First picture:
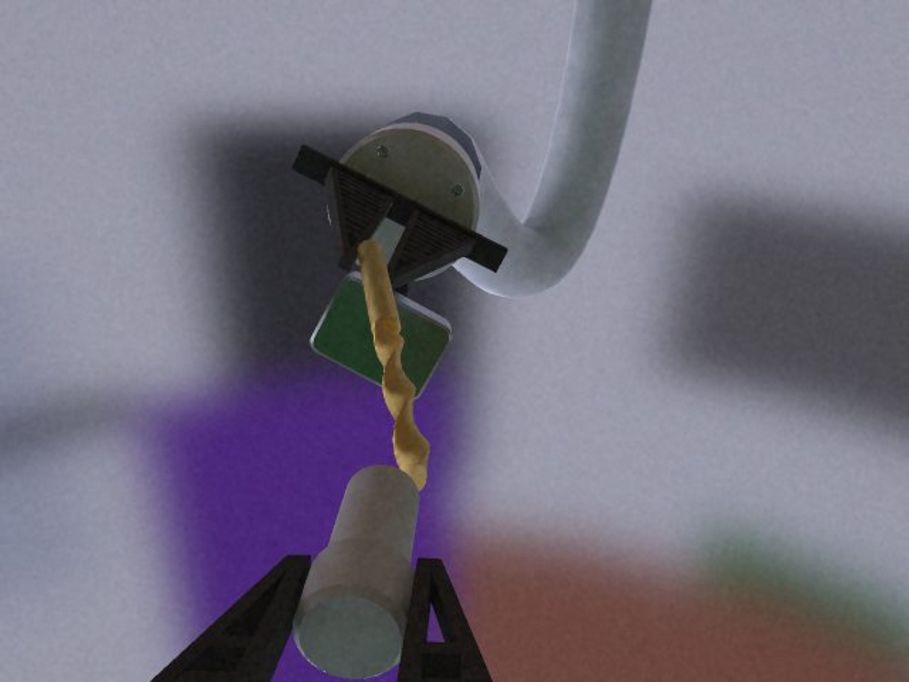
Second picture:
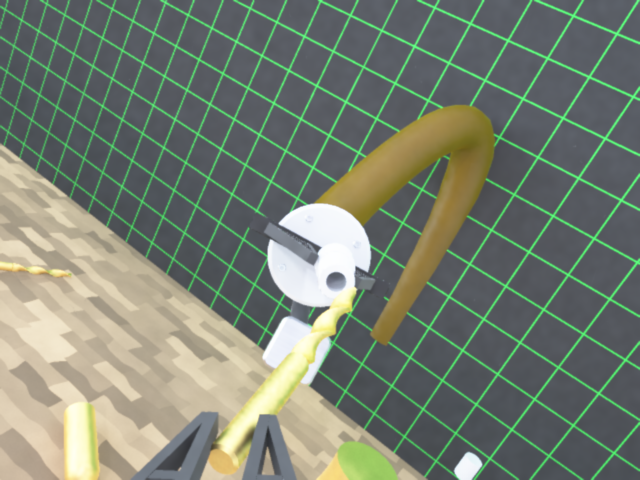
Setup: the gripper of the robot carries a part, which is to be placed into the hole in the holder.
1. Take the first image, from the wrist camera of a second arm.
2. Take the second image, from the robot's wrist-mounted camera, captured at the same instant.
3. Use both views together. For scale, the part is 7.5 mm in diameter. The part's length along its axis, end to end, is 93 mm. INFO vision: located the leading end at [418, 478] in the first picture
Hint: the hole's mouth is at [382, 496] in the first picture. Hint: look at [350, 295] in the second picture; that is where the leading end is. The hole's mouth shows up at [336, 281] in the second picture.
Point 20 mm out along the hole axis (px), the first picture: [394, 445]
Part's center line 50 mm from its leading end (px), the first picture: [387, 332]
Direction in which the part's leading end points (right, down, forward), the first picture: [0.19, 0.58, -0.79]
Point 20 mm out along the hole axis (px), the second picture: [337, 295]
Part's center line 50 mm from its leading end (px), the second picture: [299, 360]
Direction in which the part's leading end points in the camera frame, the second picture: [0.34, -0.27, 0.90]
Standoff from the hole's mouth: 5.4 mm
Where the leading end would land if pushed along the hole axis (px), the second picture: [349, 291]
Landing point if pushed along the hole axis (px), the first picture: [416, 493]

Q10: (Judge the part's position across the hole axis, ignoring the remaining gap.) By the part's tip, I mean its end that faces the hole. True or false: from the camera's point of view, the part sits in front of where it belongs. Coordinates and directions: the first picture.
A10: True

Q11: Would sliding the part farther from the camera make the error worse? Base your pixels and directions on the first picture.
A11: No

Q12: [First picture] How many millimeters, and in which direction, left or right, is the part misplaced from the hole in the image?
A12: 6.1 mm, right

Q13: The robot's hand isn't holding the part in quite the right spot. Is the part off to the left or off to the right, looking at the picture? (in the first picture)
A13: It's off to the right.

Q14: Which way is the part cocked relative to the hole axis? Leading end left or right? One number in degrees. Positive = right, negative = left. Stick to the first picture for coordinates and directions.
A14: 15.8

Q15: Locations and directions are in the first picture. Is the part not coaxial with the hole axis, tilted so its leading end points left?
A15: No

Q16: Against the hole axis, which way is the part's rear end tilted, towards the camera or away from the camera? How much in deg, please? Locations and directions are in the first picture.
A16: Towards, 13.5 deg
